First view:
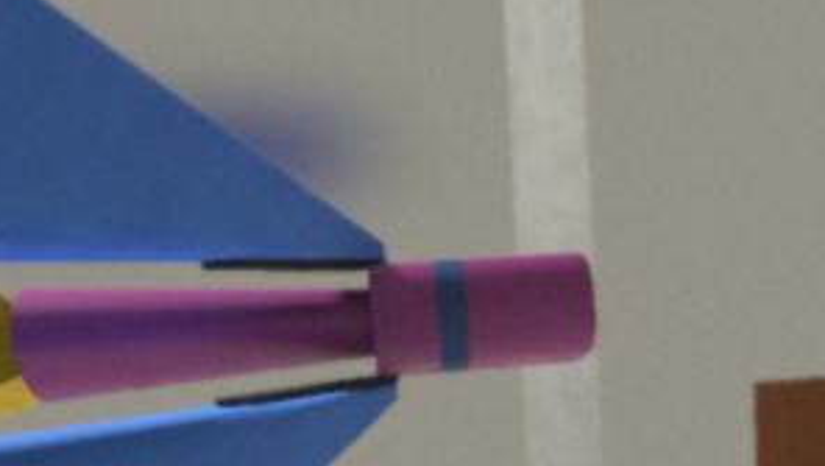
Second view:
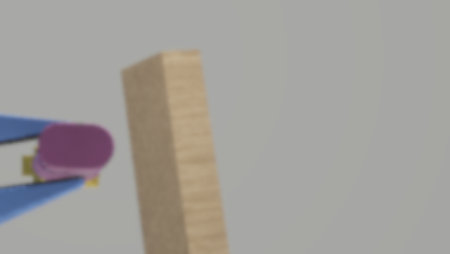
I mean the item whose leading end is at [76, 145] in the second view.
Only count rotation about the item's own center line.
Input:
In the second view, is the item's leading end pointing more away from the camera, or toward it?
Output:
toward
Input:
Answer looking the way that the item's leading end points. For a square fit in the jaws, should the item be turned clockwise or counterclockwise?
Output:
clockwise
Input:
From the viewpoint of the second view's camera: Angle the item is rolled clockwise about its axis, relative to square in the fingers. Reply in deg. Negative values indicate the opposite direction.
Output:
+8
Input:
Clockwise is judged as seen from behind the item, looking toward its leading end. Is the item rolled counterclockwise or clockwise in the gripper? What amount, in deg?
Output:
8 deg counterclockwise
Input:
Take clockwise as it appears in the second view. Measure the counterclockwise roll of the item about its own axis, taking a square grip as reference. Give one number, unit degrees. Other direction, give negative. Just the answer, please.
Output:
-8
